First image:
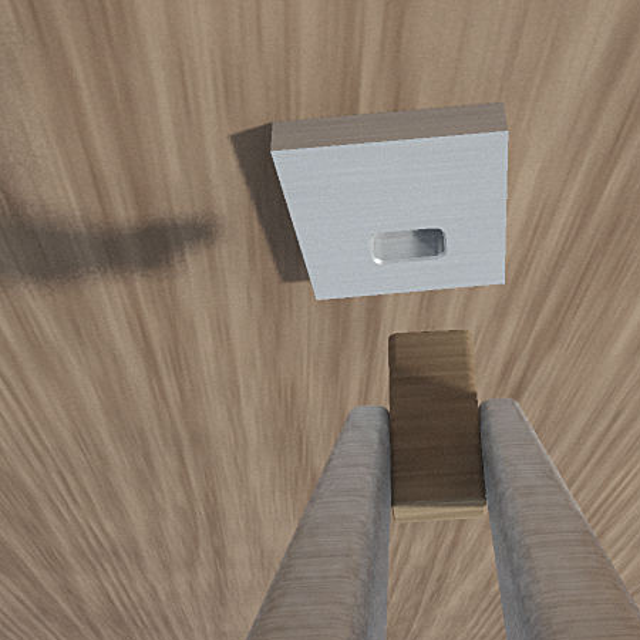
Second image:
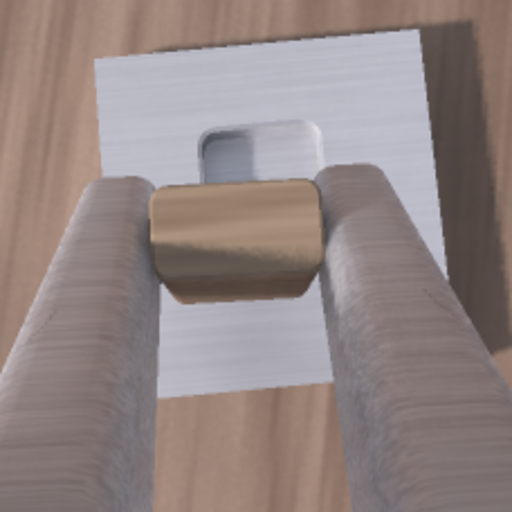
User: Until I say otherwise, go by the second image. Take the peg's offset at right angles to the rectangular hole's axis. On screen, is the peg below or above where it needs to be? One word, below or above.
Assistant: below
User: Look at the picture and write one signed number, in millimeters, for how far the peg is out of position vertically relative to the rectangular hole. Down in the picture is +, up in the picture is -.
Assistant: +14 mm
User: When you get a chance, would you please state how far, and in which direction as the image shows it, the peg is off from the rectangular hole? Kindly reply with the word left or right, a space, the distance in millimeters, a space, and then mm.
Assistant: left 2 mm
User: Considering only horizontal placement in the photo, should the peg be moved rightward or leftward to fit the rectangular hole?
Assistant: It should be moved rightward.
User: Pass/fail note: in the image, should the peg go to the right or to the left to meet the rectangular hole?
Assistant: To the right
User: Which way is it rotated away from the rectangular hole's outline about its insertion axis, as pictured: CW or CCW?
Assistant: CW
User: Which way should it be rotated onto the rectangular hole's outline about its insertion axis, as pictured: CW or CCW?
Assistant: CCW
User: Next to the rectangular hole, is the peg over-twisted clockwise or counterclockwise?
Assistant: clockwise
